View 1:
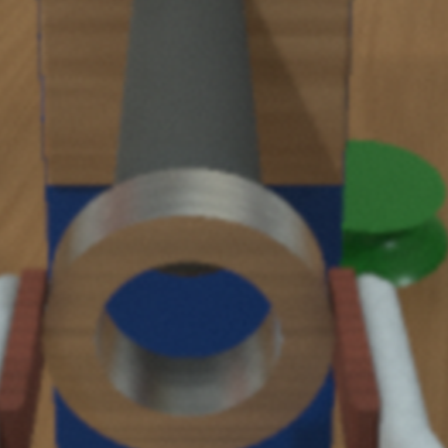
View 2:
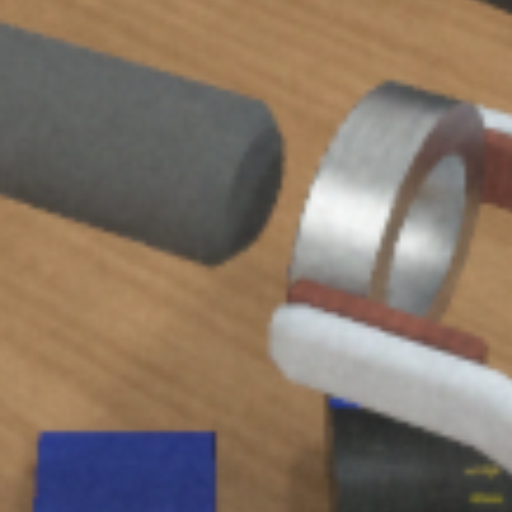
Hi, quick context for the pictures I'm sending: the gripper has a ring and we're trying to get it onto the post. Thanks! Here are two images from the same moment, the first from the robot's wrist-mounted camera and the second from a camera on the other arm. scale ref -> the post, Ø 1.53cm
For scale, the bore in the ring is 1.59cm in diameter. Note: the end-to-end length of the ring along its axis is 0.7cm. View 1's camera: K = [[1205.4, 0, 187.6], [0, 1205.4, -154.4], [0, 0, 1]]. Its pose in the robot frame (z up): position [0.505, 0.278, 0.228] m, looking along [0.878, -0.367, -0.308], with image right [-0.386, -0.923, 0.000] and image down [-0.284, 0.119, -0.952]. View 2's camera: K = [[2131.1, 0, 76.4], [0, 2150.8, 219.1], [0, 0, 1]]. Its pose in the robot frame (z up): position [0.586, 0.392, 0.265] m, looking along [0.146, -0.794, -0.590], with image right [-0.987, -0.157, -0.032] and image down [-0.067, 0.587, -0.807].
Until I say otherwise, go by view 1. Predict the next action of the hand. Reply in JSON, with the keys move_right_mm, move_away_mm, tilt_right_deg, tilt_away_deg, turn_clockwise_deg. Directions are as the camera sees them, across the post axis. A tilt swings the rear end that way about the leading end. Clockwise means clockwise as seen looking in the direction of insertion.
{"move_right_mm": 0.0, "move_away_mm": 0.0, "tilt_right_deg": 0, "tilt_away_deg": 0, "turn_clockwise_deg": 0}
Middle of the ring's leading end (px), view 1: (188, 286)
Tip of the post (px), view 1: (188, 224)
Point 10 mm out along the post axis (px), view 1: (188, 291)
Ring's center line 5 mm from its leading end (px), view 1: (188, 324)
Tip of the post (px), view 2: (255, 190)
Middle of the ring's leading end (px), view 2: (351, 221)
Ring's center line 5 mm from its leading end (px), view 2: (405, 238)
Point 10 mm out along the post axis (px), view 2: (359, 223)
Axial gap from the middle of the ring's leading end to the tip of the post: 9.2 mm
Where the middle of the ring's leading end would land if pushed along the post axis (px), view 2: (255, 190)
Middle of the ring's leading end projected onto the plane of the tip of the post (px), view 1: (188, 224)
